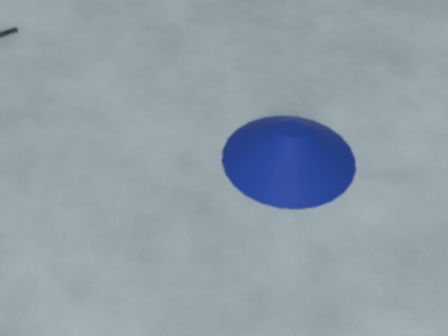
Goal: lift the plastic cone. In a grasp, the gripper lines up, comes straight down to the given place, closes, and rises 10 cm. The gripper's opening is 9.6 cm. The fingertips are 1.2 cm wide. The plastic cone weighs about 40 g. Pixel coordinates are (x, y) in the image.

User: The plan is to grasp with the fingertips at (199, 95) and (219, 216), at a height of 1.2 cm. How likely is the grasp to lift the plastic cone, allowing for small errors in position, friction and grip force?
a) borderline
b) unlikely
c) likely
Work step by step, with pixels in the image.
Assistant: Way in: clear.
Between the pads: nothing. They close 1.8 cm to the side of it.
Answer: b
